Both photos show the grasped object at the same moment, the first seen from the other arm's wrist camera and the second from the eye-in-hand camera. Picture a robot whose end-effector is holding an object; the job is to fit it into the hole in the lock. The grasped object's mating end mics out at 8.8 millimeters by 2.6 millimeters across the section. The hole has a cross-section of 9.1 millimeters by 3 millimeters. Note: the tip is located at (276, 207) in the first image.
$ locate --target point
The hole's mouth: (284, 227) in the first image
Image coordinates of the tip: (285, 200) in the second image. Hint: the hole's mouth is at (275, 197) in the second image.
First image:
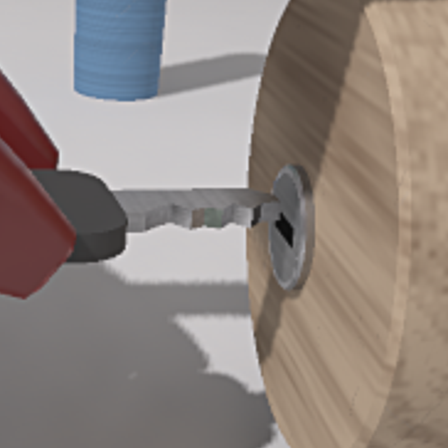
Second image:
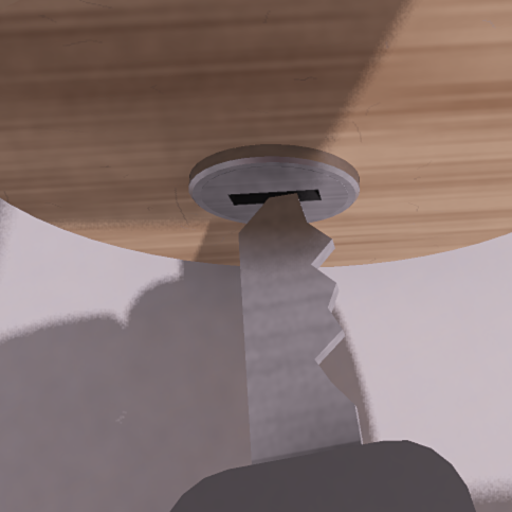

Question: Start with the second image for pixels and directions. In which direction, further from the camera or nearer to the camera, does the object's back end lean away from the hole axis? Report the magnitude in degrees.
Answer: Nearer, 1°
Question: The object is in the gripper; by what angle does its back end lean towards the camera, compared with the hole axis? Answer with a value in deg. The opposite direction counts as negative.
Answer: 1
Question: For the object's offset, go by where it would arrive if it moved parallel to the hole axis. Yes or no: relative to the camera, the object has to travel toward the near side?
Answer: No
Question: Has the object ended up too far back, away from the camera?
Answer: No
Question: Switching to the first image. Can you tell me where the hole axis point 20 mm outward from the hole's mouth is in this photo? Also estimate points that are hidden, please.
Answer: (139, 225)
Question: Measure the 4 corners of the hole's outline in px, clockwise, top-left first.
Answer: (277, 205), (294, 229), (292, 249), (275, 225)
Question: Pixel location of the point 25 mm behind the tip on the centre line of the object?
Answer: (93, 211)
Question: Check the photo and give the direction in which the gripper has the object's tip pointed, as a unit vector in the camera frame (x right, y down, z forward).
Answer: [0.95, -0.02, 0.30]
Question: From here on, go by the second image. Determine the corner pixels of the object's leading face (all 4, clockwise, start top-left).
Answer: (269, 197), (296, 193), (300, 203), (273, 208)
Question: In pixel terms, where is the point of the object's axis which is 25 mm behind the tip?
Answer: (313, 495)
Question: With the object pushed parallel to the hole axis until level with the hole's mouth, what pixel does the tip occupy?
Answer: (285, 182)
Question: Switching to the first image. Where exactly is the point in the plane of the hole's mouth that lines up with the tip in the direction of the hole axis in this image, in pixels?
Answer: (290, 207)
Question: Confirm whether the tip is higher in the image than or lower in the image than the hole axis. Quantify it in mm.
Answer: Higher, 3 mm
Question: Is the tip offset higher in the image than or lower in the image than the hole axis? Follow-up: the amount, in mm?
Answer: Higher, 3 mm
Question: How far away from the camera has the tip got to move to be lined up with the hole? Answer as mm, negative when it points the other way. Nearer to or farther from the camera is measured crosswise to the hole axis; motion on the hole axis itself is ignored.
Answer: 3
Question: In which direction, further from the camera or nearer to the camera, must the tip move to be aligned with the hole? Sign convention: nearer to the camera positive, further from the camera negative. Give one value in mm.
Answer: -3
